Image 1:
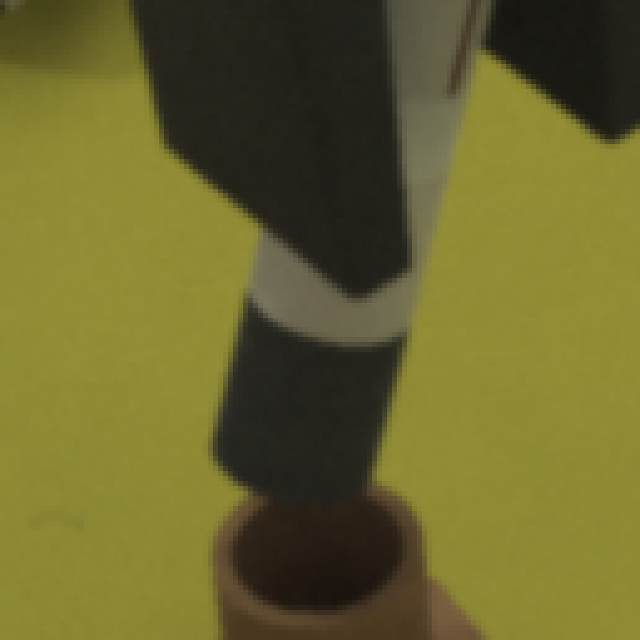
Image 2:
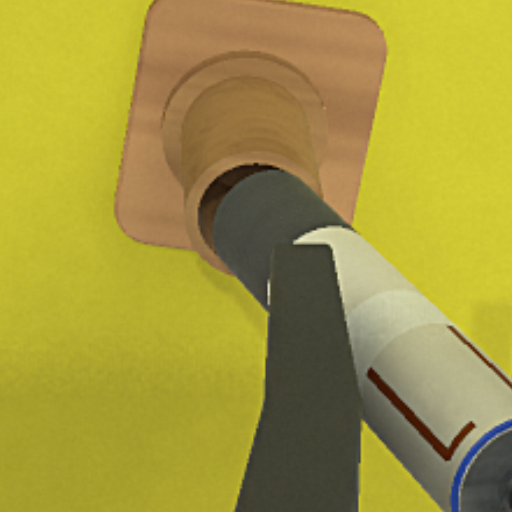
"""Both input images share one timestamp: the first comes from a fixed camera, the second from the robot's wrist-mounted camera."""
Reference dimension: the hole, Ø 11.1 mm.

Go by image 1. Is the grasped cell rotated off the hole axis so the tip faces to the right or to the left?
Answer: left
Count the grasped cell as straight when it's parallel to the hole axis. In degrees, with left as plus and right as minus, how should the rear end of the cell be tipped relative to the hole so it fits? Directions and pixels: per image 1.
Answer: +16.9°
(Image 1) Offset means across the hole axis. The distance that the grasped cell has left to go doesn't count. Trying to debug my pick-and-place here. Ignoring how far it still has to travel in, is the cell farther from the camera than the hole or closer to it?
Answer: Farther
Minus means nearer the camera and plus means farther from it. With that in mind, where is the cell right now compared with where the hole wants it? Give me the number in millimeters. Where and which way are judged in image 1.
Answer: +2.2 mm
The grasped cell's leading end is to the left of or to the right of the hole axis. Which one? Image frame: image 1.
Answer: left
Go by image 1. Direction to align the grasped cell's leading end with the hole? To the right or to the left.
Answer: right
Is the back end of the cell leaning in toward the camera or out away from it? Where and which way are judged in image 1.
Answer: away
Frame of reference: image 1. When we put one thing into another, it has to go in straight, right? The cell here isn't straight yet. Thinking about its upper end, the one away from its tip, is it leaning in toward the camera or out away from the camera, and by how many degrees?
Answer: Out away from the camera, 12.5 degrees.
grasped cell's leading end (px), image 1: x=290, y=465
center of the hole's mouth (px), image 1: x=317, y=549
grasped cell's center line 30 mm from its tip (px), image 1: x=389, y=57
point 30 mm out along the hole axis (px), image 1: x=279, y=208
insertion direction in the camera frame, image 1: [0.01, 0.74, 0.67]
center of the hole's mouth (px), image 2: x=255, y=216
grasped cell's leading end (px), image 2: x=262, y=220
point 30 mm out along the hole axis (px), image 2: x=276, y=390
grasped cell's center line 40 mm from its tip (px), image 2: x=488, y=454
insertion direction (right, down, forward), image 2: [0.00, -0.28, 0.96]
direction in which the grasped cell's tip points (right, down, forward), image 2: [-0.36, -0.25, 0.90]
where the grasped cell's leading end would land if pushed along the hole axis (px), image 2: x=258, y=193
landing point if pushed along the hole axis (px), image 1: x=297, y=526
